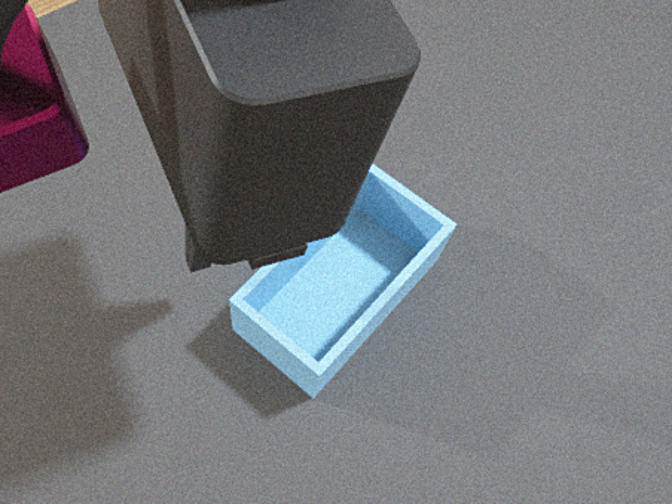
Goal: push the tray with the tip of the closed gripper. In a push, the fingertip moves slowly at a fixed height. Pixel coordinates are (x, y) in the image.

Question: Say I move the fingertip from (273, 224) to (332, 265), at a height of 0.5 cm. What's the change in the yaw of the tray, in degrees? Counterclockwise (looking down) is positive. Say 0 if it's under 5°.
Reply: -22
